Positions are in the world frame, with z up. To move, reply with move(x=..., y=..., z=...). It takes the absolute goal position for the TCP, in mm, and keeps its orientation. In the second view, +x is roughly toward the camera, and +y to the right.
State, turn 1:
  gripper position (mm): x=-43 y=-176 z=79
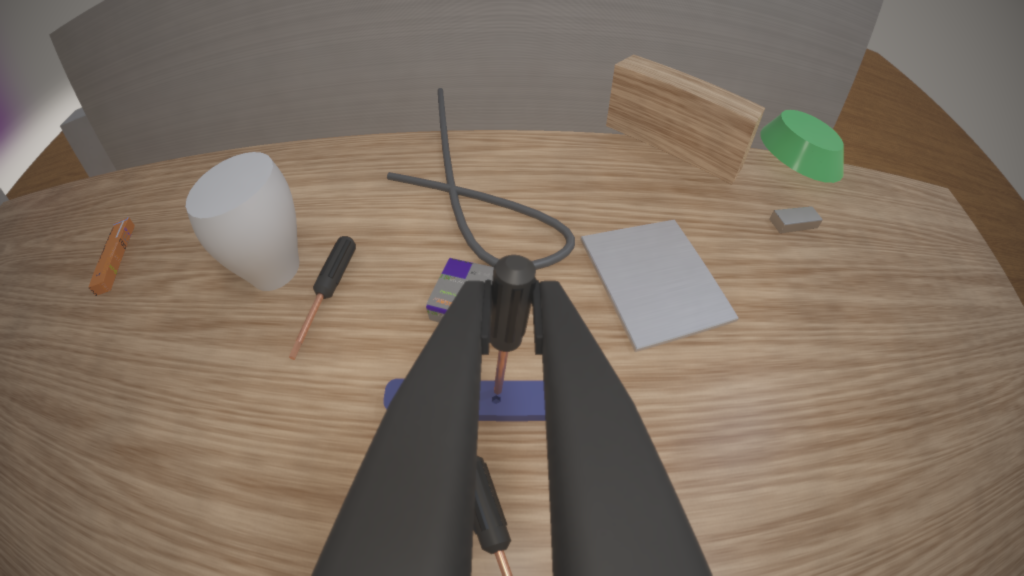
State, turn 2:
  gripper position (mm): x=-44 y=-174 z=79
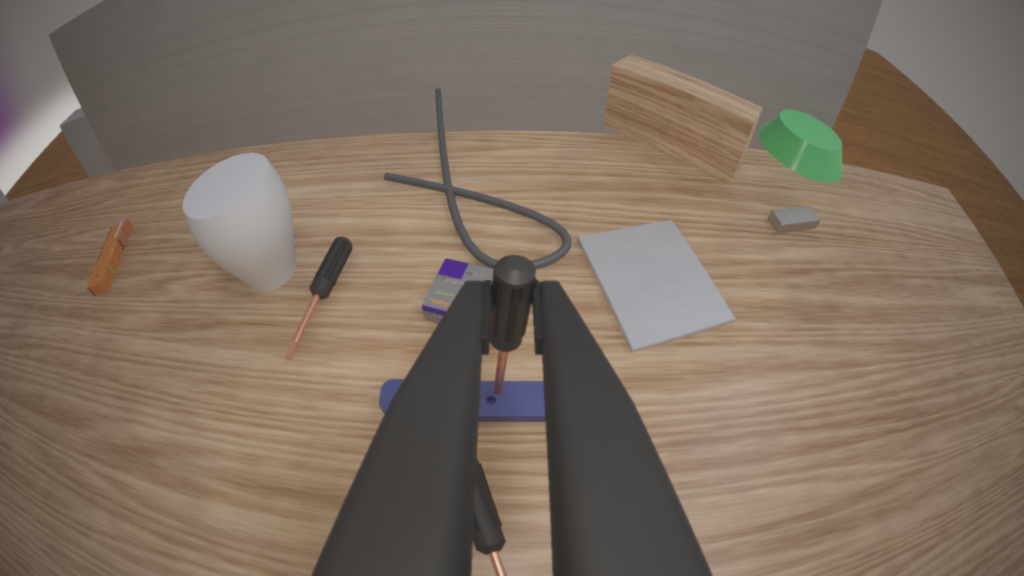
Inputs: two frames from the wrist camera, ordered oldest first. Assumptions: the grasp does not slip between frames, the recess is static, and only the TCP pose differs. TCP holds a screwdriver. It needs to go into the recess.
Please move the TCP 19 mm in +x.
move(x=-25, y=-174, z=79)
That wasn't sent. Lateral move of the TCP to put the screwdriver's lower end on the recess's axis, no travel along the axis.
move(x=-40, y=-177, z=79)
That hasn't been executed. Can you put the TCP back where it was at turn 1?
move(x=-43, y=-176, z=79)
